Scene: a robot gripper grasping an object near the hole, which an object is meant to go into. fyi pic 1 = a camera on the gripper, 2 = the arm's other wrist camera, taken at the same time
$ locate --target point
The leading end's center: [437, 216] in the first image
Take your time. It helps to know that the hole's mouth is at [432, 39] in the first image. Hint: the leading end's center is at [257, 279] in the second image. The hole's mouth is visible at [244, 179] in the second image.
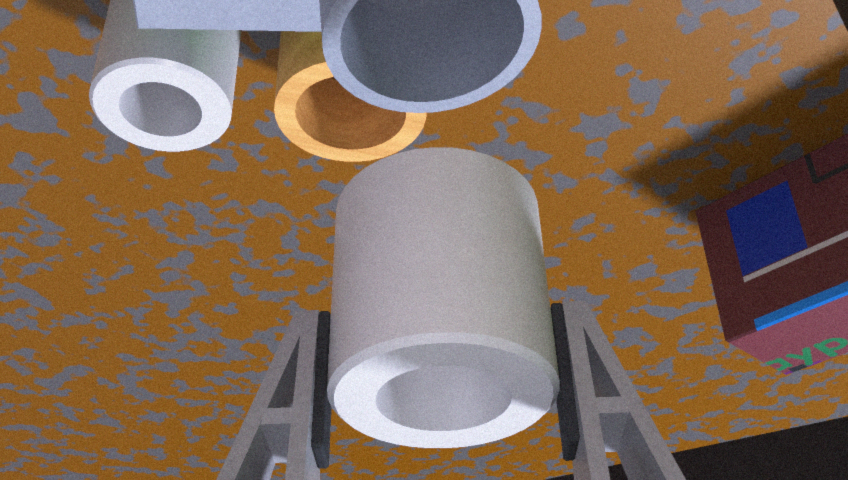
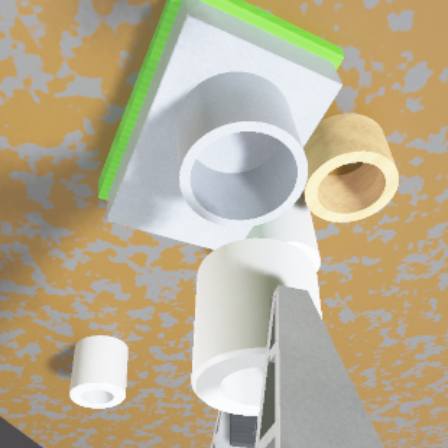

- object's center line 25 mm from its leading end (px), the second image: [259, 372]
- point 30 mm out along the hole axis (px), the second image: [259, 257]
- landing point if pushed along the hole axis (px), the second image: [240, 188]
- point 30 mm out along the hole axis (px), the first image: [457, 191]
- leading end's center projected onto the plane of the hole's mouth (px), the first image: [411, 41]
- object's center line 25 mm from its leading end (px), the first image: [442, 375]
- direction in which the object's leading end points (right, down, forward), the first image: [-0.02, -0.79, 0.61]
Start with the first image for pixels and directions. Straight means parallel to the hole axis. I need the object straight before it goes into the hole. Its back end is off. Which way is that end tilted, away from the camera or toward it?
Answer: Toward the camera.
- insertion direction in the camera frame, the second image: [-0.13, -0.74, 0.66]
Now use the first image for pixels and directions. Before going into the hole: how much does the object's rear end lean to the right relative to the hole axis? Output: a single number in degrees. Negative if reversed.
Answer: -4.9
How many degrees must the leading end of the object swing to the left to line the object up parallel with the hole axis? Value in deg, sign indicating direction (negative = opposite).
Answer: +4.9
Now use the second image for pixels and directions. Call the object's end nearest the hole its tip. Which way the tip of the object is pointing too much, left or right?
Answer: It points too much to the right.
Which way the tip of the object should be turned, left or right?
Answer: It should be turned to the left.
